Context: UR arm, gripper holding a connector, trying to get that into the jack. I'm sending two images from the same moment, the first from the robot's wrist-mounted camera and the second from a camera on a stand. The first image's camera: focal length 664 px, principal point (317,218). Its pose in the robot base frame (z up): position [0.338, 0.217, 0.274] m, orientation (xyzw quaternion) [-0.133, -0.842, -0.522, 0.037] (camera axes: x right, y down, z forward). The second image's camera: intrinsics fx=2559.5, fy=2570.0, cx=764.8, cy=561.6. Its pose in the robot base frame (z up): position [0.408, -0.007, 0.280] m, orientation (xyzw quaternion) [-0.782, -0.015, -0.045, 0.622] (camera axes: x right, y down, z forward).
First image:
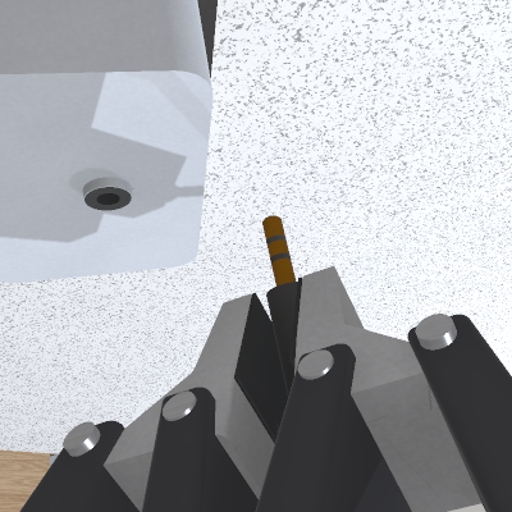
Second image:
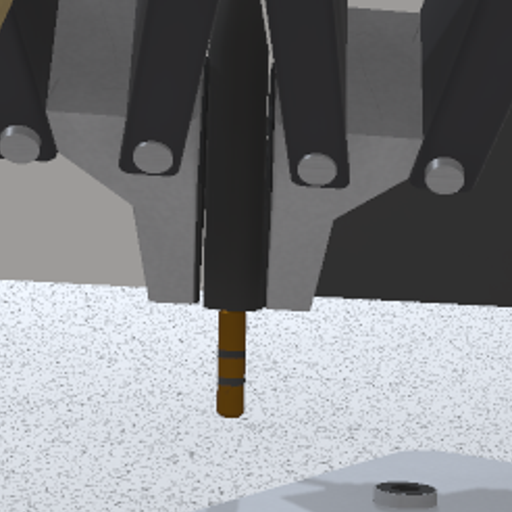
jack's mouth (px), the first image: (108,198)
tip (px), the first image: (271,218)
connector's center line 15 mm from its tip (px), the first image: (289,296)
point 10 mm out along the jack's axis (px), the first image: (111,252)
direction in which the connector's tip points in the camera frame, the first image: [-0.23, -0.87, 0.43]
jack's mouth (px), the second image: (405,488)
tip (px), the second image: (230,416)
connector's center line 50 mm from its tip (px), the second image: (239,20)
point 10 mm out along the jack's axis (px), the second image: (410,409)
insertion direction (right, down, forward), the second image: [-0.09, 0.97, 0.22]
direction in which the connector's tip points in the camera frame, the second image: [-0.06, 0.98, 0.20]
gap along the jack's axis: 5 mm
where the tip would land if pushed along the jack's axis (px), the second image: (228,452)
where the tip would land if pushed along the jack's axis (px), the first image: (266,196)

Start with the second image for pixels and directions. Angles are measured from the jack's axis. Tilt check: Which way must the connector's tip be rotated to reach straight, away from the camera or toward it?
The tip must be rotated 2° away from the camera.

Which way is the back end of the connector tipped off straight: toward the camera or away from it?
The back end is tipped away from the camera.

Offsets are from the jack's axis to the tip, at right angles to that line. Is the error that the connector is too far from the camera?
Yes

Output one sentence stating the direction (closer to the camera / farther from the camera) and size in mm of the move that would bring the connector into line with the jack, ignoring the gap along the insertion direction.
Move it 16 mm closer to the camera.

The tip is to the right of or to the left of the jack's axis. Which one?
left
